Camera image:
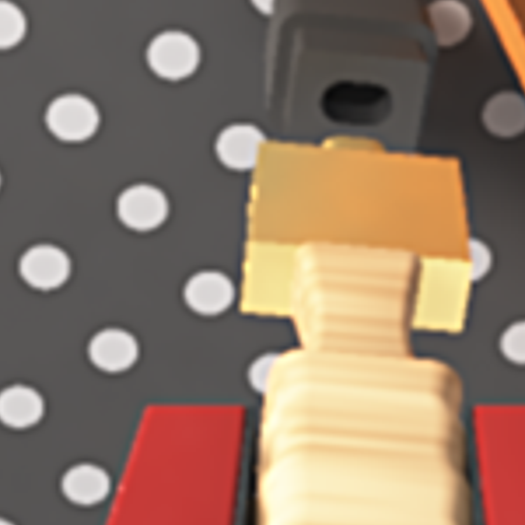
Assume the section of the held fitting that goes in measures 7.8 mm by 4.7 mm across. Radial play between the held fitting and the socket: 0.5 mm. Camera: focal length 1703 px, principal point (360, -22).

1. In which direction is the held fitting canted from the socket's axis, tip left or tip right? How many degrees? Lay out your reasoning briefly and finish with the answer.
Tip at (353, 154)
50 mm back along its center line: (359, 435)
If it were straight, that would be at (394, 410)
The difference has a component of 38.5 px left
At about 11.46 px/mm, that's 38.5 / 11.46 = 3.4 mm
Its tail end leans asin(3.4 / 50) = 4° that way, so its tip points right
So: 4° right
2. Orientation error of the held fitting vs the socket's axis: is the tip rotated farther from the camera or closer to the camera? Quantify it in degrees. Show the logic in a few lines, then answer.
Tip at (353, 154)
50 mm back along its center line: (359, 435)
If it were straight, that would be at (394, 410)
The difference has a component of 19.8 px farther from the camera
At about 9.65 px/mm, that's 19.8 / 9.65 = 2.1 mm
Its tail end leans asin(2.1 / 50) = 2° that way, so its tip points closer to the camera
So: 2° closer
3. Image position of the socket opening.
(357, 103)
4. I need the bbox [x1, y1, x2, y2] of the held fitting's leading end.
[319, 135, 387, 173]
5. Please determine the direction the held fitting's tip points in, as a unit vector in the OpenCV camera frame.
[-0.01, -0.40, 0.92]
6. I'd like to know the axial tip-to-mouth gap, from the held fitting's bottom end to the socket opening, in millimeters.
11.7
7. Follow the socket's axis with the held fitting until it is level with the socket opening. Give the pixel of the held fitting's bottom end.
(346, 112)
